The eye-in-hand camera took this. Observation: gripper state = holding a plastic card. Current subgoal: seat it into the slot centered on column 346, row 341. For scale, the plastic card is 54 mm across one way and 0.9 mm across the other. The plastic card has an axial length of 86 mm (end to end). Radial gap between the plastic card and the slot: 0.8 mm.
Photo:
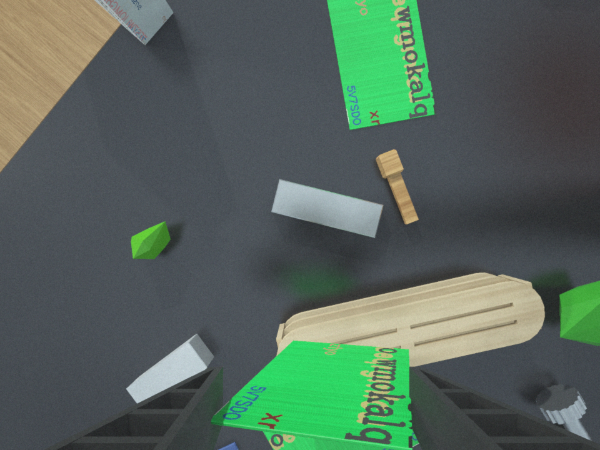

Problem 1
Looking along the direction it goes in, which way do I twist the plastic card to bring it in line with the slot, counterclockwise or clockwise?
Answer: Twist it 13° counterclockwise.

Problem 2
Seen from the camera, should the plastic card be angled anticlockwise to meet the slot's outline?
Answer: Yes

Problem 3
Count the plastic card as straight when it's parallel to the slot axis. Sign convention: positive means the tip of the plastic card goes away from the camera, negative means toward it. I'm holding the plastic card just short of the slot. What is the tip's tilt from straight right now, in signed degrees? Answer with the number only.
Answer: 7

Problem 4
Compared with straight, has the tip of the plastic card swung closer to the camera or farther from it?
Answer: farther

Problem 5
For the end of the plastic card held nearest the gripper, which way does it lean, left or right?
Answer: left

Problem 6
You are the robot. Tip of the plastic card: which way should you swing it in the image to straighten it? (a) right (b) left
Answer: b

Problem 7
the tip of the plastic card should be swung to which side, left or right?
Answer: left

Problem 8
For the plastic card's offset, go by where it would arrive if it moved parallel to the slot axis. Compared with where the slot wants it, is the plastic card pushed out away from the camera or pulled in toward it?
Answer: Pulled in

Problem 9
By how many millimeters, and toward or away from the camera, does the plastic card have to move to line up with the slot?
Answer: 6.2 mm away from the camera.

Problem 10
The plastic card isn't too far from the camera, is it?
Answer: No, it isn't.
